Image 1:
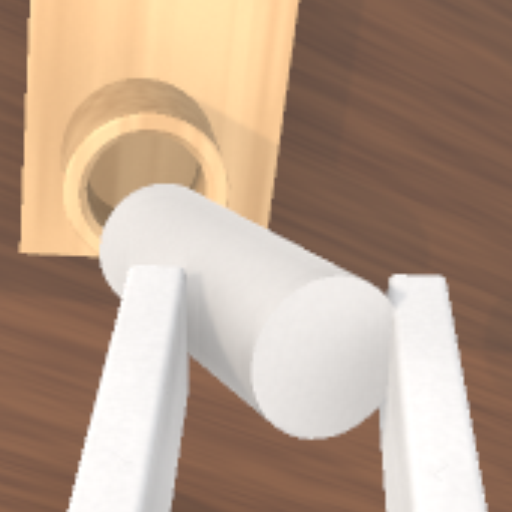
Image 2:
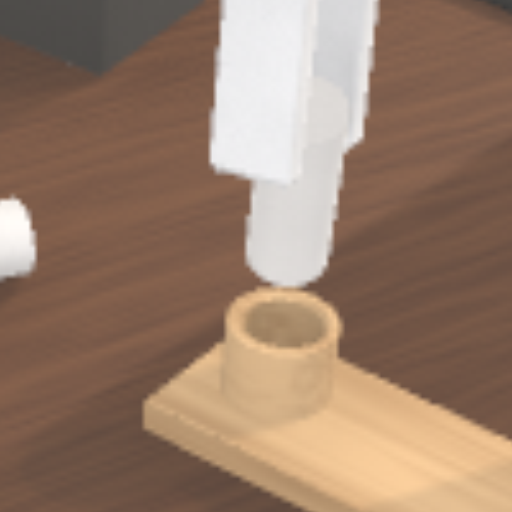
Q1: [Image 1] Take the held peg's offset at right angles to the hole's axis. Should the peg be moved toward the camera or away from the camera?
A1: toward the camera
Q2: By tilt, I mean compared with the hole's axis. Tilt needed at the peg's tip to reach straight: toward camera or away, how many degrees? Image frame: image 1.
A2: Toward, 6.0°
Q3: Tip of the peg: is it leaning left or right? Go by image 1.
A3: Left.
